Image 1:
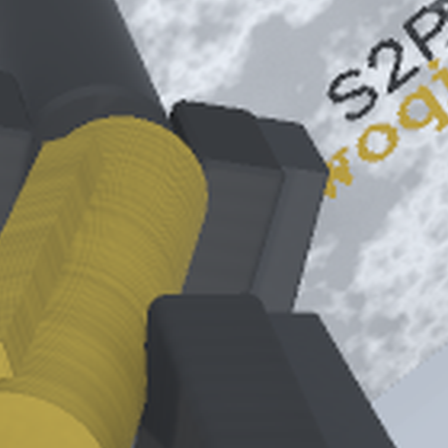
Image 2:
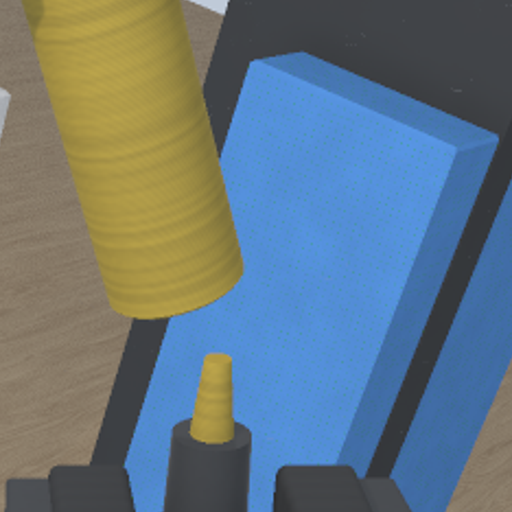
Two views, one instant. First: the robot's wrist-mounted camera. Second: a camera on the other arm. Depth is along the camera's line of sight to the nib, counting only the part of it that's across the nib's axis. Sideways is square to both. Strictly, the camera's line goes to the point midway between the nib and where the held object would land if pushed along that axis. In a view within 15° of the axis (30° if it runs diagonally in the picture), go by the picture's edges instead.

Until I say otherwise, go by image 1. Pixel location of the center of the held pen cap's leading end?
x=124, y=192
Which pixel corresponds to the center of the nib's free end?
x=133, y=257
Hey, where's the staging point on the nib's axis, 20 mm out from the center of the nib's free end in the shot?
x=181, y=385
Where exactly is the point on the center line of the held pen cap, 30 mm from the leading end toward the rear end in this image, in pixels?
x=49, y=385
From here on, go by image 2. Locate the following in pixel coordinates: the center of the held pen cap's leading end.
x=176, y=285
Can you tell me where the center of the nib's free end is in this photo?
x=218, y=358
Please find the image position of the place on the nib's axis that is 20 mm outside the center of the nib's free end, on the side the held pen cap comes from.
x=237, y=120
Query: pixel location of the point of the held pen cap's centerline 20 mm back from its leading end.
x=117, y=64
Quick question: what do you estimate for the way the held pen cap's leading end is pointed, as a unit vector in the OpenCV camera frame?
[0.30, 0.79, 0.53]
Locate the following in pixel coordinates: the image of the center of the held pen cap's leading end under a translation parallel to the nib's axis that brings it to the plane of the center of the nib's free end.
x=173, y=327
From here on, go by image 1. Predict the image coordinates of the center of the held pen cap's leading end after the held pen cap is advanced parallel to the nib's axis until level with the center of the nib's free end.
x=116, y=170
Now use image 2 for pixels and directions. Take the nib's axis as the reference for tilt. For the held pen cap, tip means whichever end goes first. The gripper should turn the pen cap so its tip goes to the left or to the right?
So the tip goes to the left.
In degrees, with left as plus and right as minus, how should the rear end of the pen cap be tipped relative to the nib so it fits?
-17°
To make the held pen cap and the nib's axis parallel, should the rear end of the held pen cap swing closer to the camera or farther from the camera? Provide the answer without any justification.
Farther
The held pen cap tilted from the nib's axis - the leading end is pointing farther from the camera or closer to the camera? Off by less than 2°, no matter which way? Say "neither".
Farther
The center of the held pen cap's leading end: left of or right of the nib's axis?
Left
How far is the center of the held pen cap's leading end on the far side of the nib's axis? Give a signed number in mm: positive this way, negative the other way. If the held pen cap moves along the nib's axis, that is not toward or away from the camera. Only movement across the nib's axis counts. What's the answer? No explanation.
6.1
